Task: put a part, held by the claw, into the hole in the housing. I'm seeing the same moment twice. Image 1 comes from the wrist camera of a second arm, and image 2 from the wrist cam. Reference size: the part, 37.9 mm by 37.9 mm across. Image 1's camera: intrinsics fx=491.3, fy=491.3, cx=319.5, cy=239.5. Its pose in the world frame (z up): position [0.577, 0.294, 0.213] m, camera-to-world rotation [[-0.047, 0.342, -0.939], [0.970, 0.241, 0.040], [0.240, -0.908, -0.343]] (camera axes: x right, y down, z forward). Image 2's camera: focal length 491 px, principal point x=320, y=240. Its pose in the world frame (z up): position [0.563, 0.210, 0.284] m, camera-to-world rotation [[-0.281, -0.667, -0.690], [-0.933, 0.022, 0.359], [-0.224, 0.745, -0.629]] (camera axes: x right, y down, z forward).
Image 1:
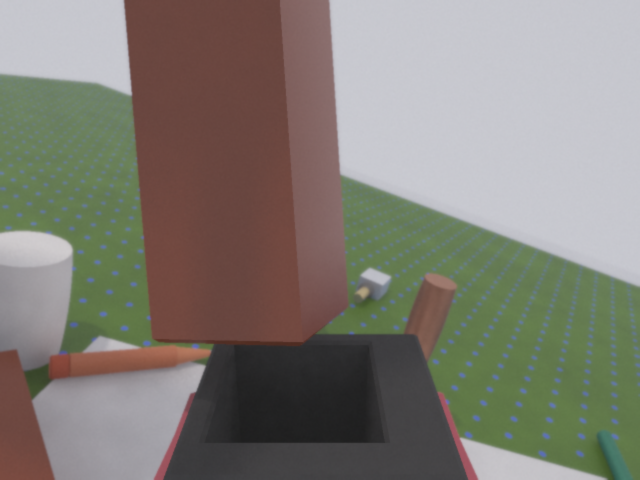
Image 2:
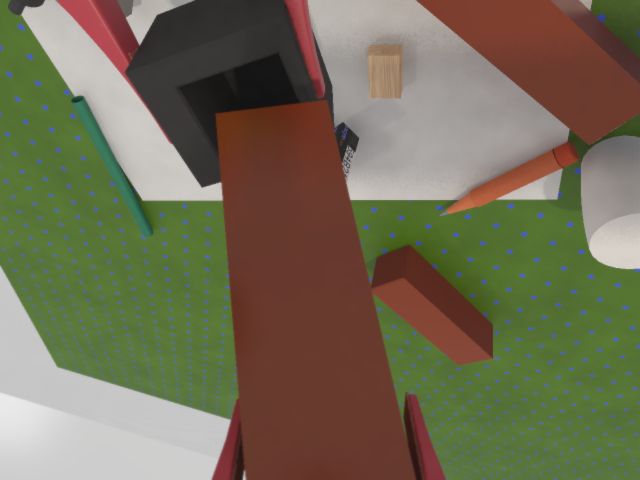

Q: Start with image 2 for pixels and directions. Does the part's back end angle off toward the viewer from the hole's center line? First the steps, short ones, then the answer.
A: If it were straight, the part would be seen about 35° from end-on
It's seen about 49° from end-on
Its back end leans 49 - 35 = 14° away from the viewer, so its tip points toward the viewer
Answer: No

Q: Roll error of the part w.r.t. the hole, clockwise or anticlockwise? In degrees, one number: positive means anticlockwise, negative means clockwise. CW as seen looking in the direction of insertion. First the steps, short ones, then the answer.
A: Across its tip, its midline runs from x=228, y=147 to x=322, y=135
Matched to the hole, that would run from x=232, y=156 to x=320, y=125
So it's rolled about 18° clockwise
Answer: -18

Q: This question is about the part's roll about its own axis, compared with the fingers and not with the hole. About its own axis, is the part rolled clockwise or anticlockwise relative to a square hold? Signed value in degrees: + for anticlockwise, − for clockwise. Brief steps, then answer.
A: Across its tip, its midline runs from x=228, y=147 to x=322, y=135
Square in the fingers, that would run from x=228, y=147 to x=322, y=134
So it's rolled about 1° clockwise
Answer: -1

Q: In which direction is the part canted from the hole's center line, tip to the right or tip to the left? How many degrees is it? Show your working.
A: Tip at x=275, y=141
50 mm back along its center line: x=294, y=259
If it were straight, that would be at x=266, y=236
The difference has a component of 32.3 px to the right
At about 3.2 px/mm, that's 32.3 / 3.2 = 10.1 mm
Its back end leans asin(10.1 / 50) = 12° that way, so its tip points to the left
Answer: Left, 12°
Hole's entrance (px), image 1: x=298, y=383
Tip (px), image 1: x=259, y=325
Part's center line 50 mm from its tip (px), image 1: x=245, y=131
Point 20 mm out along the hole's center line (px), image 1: x=297, y=316
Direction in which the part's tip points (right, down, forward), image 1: [0.06, 1.00, 0.05]
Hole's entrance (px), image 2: x=250, y=117
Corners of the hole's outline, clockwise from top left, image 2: x=178, y=88, x=278, y=54, x=315, y=144, x=227, y=170
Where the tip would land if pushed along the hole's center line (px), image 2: x=277, y=119
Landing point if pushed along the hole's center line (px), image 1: x=262, y=374

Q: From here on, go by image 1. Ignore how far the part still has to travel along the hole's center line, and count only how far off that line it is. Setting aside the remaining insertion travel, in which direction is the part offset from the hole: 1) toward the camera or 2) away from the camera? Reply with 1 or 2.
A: 2
